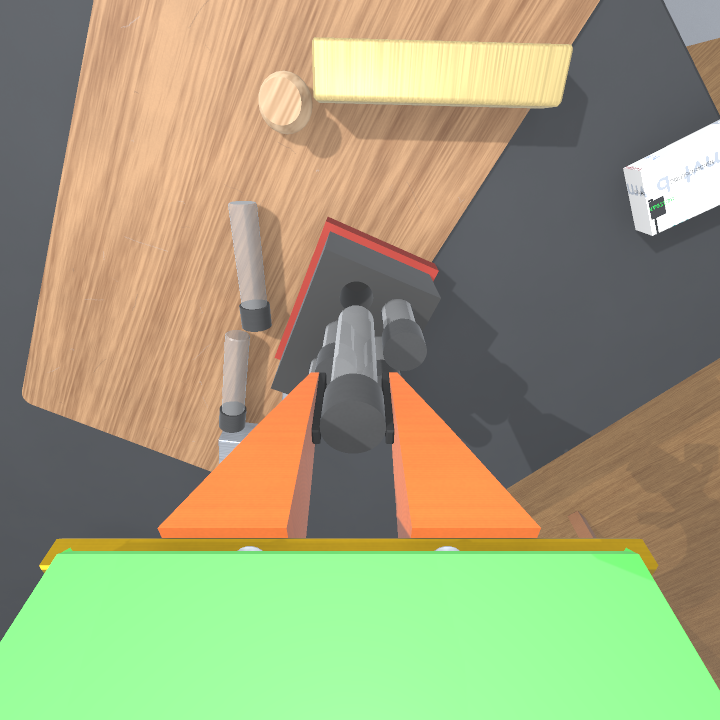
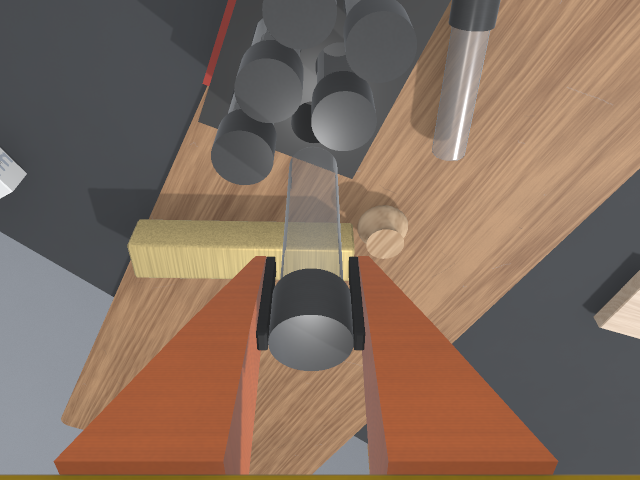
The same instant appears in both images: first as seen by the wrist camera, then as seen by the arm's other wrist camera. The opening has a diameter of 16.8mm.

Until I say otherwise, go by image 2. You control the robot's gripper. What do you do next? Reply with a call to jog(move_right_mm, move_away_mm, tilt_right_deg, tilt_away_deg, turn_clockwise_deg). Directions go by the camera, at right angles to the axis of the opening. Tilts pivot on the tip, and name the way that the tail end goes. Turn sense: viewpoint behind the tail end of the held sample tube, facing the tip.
jog(0.0, -0.3, 0, 0, 0)
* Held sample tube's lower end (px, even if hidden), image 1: (355, 321)
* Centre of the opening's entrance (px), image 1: (356, 297)
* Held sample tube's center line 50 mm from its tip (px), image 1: (354, 382)
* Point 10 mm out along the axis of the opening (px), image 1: (356, 305)
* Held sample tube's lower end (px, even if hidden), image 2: (313, 166)
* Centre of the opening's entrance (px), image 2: (314, 122)
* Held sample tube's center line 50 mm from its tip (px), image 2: (311, 270)
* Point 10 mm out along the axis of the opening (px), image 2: (313, 135)
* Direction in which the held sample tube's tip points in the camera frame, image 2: [0.00, -0.63, 0.78]
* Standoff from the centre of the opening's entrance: 29.9 mm
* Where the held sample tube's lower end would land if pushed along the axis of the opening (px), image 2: (314, 123)
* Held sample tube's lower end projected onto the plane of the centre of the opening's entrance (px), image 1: (356, 297)
